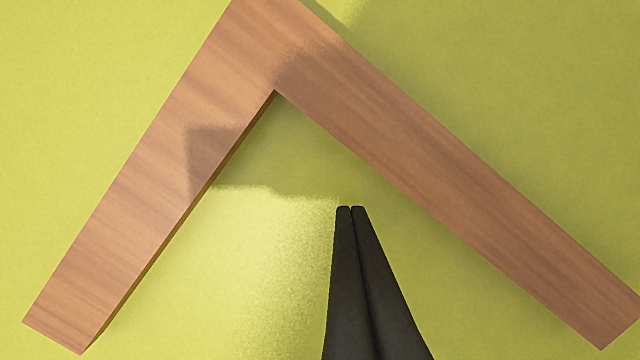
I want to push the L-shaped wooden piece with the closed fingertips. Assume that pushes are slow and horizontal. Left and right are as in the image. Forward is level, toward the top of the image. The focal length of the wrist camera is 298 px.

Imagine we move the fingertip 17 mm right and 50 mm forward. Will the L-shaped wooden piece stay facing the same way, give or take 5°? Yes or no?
No

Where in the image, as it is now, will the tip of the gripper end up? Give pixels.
(413, 48)
